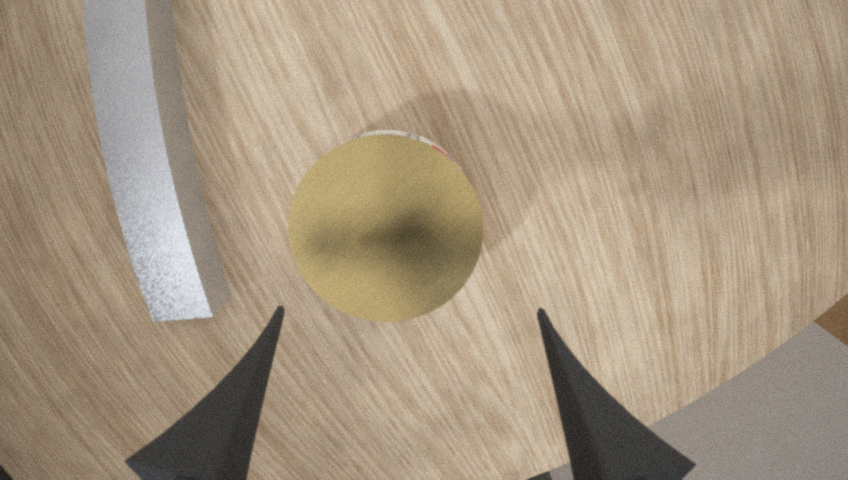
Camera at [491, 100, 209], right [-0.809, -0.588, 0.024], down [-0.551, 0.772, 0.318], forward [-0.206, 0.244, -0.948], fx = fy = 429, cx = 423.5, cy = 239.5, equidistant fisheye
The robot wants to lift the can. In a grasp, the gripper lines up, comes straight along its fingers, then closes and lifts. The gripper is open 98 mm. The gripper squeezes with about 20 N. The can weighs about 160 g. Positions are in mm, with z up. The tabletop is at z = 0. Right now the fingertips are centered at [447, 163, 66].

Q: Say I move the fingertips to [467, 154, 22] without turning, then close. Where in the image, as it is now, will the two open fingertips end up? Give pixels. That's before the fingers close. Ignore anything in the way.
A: [282, 228] and [491, 230]

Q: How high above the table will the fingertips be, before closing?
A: 22 mm

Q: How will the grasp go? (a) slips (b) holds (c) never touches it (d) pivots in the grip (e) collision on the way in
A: b

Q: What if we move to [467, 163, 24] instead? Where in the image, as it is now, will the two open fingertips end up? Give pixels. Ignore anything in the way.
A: [272, 244] and [481, 246]

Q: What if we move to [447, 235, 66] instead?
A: [220, 413] and [428, 426]

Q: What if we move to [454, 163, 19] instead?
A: [298, 255] and [501, 258]

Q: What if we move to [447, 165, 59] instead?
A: [286, 304] and [529, 306]
